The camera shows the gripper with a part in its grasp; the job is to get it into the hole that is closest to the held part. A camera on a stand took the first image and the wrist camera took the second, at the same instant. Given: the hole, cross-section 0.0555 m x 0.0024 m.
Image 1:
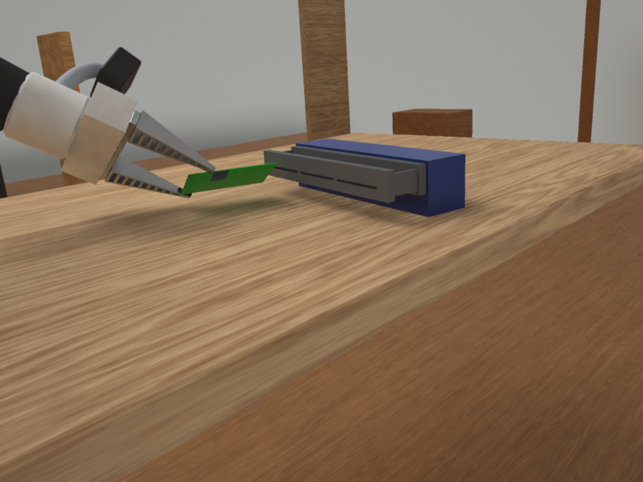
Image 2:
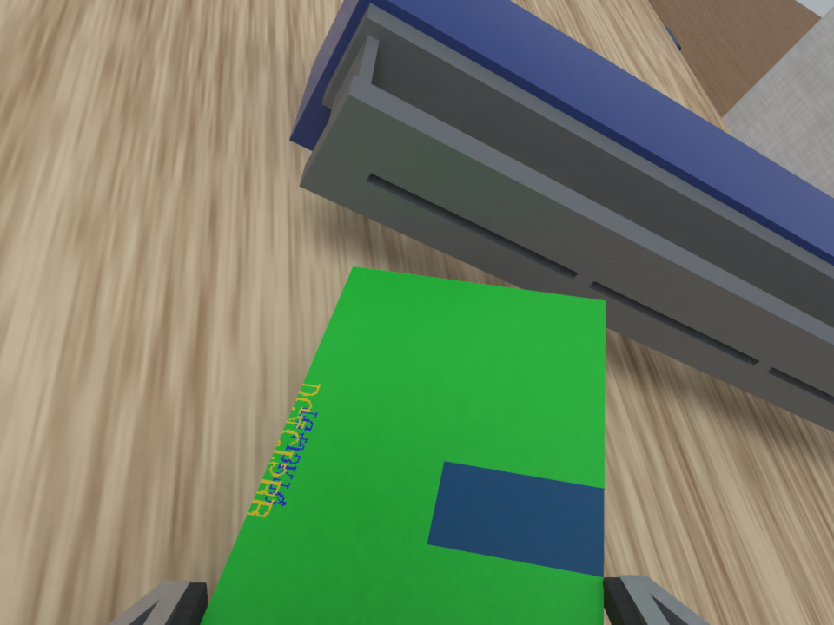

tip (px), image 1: (269, 172)
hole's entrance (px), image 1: (283, 169)
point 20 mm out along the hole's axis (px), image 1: (266, 172)
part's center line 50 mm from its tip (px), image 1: (221, 179)
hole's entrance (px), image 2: (477, 229)
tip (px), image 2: (476, 284)
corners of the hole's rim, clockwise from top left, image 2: (371, 173), (578, 273), (572, 279), (366, 180)
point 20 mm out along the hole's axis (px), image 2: (478, 291)
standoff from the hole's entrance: 16.5 mm
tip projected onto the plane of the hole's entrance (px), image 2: (475, 233)
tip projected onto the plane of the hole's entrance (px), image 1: (283, 170)
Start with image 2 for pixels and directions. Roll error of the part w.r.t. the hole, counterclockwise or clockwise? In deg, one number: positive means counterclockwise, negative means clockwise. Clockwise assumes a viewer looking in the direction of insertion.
28.9
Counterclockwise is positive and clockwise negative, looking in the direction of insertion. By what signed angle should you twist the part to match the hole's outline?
-28.9°
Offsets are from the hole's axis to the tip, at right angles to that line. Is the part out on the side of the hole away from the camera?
Yes
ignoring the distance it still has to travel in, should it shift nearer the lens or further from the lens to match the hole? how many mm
nearer the lens, 1.3 mm
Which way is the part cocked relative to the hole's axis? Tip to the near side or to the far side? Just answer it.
far side
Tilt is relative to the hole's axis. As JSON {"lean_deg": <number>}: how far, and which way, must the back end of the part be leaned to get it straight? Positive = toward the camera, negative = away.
{"lean_deg": -4.7}
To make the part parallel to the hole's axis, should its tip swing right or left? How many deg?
left, 8.0°
